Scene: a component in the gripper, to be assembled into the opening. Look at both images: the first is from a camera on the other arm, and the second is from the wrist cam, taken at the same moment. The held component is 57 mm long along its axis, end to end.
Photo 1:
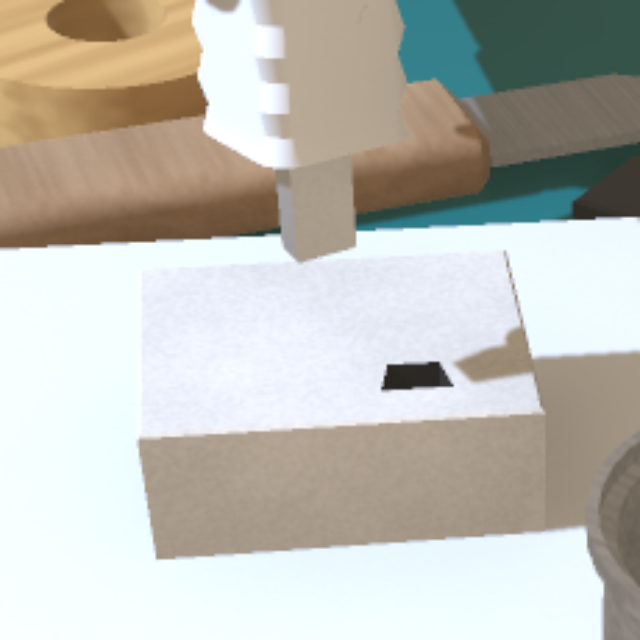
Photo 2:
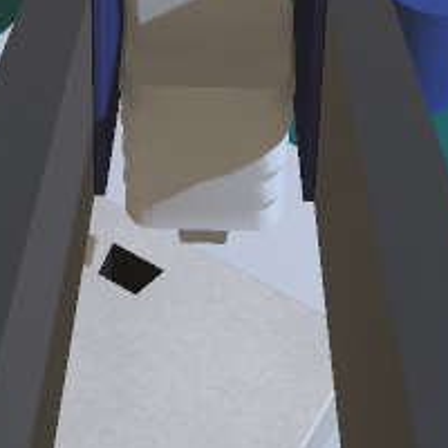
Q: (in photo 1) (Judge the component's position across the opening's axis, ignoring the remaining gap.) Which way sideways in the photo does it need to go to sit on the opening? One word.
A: right
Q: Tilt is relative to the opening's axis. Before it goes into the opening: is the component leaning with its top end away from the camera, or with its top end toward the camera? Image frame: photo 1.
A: away
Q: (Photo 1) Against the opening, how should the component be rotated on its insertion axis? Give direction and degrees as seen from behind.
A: Clockwise 30°
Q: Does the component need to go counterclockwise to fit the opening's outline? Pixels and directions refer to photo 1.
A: No
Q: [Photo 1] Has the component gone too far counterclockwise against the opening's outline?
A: Yes
